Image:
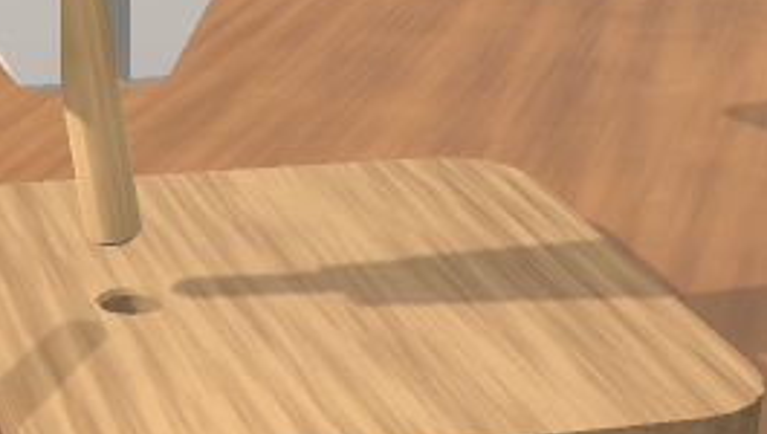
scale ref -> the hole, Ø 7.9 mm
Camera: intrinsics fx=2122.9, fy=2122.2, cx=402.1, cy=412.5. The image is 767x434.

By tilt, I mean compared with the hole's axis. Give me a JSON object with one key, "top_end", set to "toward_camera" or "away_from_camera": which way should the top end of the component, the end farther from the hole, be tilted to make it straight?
{"top_end": "away_from_camera"}

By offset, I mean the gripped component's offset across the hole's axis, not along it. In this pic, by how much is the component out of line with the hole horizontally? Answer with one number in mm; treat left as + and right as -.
+2.1 mm

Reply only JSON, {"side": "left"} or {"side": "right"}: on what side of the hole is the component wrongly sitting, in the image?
{"side": "left"}

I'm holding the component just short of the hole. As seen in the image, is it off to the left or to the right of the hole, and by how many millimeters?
To the left, 2.1 mm

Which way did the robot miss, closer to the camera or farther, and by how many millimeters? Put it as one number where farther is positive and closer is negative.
+2.6 mm

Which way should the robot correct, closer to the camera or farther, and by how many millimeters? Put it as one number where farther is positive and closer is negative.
-2.6 mm

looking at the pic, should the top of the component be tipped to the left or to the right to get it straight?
right
